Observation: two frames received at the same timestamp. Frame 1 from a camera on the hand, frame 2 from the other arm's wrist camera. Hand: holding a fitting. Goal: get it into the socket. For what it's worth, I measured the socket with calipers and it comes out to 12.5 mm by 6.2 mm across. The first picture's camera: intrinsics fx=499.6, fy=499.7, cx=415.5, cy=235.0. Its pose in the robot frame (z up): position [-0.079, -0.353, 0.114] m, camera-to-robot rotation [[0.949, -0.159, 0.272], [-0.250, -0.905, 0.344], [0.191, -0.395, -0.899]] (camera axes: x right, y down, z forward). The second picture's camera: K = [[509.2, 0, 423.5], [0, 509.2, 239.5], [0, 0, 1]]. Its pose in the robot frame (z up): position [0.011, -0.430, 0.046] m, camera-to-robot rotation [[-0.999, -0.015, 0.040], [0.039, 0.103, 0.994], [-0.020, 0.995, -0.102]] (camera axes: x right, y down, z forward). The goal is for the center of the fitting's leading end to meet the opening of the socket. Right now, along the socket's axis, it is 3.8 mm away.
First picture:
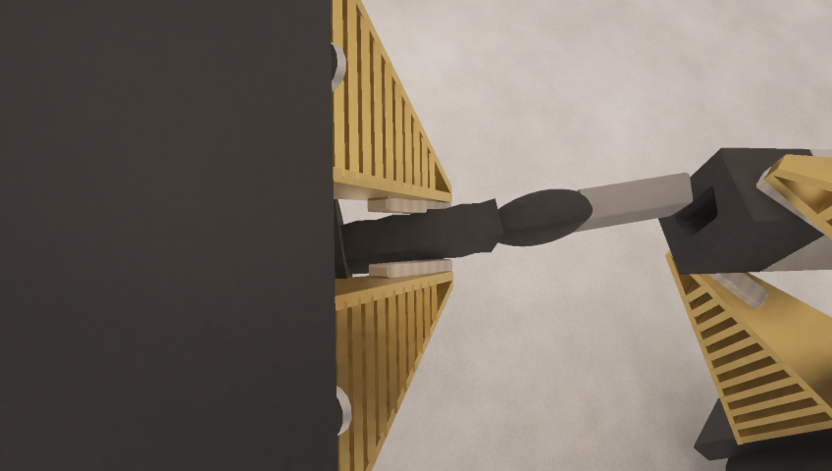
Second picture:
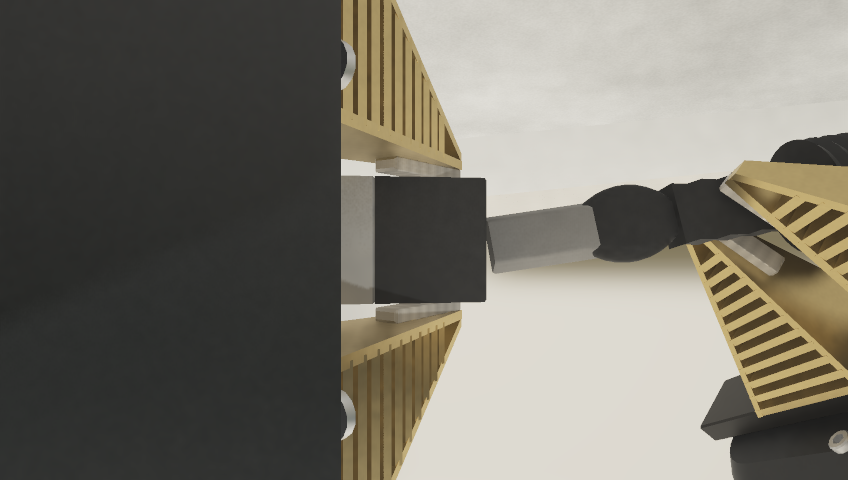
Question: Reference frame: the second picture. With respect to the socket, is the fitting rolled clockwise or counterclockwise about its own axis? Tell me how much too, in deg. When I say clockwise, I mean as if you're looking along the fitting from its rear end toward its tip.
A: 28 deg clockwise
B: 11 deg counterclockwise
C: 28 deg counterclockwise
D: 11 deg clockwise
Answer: D
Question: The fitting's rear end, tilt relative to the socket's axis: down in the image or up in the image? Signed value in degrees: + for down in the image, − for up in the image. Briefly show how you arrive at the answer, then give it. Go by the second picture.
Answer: Tip at (489, 244)
50 mm back along its center line: (720, 209)
If it were straight, that would be at (709, 243)
The difference has a component of 33.6 px up in the image
At about 4.6 px/mm, that's 33.6 / 4.6 = 7.3 mm
Its rear end leans asin(7.3 / 50) = 8° that way, so its tip points down in the image
=> -8
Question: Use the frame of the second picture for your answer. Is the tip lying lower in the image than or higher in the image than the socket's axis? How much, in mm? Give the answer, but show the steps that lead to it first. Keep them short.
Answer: Tip at (489, 244), socket at (476, 239)
Gap along the axis ≈ 3.8 mm
Pushed straight in, it lands at (471, 244)
Its miss has a component of 4.0 px down in the image
Scale that way ≈ 4.91 px/mm
Offset = 4.0 / 4.91 = 0.8 mm
=> 0.8 mm lower
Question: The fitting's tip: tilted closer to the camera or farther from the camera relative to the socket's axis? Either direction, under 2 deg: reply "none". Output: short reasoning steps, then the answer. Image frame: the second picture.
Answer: Tip at (489, 244)
50 mm back along its center line: (720, 209)
If it were straight, that would be at (709, 243)
The difference has a component of 13.9 px closer to the camera
At about 3.22 px/mm, that's 13.9 / 3.22 = 4.3 mm
Its rear end leans asin(4.3 / 50) = 5° that way, so its tip points farther from the camera
=> farther
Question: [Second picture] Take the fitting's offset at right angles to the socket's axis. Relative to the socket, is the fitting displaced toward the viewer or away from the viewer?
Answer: Away from the viewer
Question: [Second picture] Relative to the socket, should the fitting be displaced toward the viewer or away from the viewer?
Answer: Toward the viewer
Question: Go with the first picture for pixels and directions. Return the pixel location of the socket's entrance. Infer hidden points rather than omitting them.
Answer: (697, 214)
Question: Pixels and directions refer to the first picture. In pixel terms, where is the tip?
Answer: (676, 196)
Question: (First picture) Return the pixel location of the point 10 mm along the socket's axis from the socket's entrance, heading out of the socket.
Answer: (653, 215)
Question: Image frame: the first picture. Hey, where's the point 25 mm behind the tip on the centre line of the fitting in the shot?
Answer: (560, 215)
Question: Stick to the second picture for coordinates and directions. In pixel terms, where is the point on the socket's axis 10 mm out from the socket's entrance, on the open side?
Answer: (524, 239)
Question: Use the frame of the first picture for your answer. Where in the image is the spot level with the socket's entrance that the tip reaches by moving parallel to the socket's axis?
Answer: (693, 196)
